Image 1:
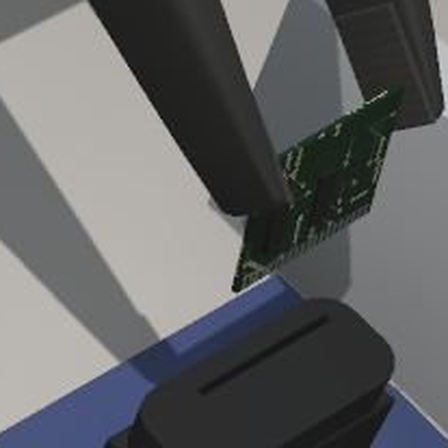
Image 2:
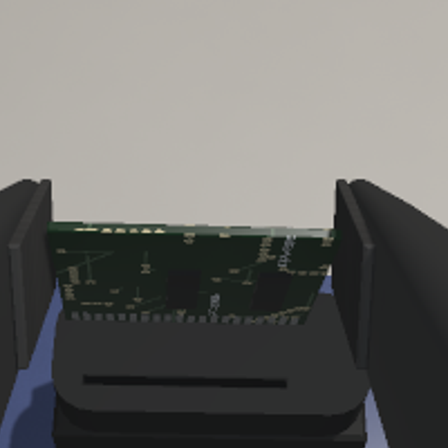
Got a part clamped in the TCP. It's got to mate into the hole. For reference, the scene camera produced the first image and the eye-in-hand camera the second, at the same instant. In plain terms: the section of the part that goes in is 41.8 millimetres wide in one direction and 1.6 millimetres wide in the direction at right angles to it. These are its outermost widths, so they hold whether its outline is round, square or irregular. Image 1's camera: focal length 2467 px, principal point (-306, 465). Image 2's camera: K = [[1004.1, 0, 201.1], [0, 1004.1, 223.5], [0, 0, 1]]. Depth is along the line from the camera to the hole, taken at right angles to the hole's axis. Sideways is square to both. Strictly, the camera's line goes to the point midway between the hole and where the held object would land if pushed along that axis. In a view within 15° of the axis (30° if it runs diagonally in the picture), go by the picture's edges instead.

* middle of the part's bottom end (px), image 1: (300, 251)
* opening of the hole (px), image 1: (265, 353)
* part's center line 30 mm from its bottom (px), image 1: (326, 153)
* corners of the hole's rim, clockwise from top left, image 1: (197, 389), (326, 313), (331, 318), (203, 395)
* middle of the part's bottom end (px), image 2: (185, 318)
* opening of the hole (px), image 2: (184, 381)
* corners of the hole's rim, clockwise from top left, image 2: (83, 375), (286, 378), (286, 387), (82, 383)
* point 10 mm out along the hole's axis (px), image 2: (184, 361)
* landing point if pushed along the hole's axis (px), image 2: (184, 394)
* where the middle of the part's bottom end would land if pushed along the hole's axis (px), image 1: (257, 345)
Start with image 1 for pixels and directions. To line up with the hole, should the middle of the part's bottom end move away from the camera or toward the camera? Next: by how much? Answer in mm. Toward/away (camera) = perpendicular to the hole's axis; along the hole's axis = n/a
toward, 1.3 mm
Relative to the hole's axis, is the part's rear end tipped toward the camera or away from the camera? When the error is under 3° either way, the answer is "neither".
neither
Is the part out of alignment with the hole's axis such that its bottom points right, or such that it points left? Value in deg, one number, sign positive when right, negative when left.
7
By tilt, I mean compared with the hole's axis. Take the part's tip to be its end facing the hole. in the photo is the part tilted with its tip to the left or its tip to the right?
right
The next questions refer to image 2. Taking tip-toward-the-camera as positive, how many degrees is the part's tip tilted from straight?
-7 degrees
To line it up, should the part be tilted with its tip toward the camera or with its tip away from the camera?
Tilt it 7° with its tip toward the camera.
